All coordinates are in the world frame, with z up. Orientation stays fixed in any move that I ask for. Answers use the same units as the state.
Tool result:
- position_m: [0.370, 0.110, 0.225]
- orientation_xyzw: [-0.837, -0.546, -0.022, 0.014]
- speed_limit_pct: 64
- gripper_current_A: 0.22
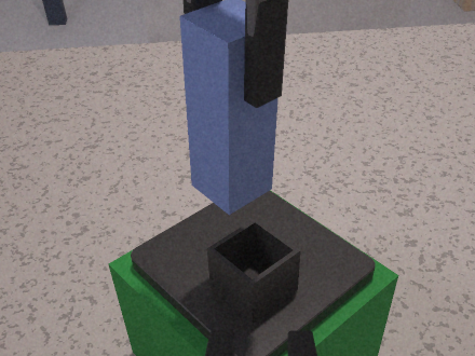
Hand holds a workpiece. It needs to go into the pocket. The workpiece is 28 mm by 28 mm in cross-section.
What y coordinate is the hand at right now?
0.110
